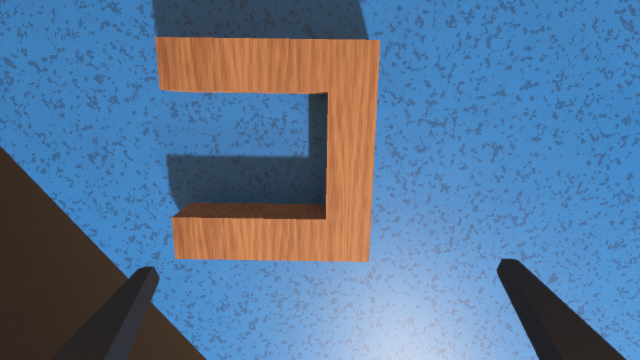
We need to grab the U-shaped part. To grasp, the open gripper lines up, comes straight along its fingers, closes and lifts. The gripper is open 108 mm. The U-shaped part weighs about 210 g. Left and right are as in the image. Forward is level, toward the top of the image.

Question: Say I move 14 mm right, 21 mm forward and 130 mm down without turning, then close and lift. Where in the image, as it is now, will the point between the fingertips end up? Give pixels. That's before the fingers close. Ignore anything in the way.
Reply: [344, 148]

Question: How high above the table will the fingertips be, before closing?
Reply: 12 mm

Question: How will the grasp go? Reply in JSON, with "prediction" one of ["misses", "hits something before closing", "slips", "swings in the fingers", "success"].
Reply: {"prediction": "success"}

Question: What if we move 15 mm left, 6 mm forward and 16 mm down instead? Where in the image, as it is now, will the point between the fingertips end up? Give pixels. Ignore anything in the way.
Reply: [285, 230]

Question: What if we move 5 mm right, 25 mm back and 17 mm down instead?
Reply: [340, 307]

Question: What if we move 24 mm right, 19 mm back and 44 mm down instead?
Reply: [377, 259]

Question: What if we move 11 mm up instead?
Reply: [327, 287]
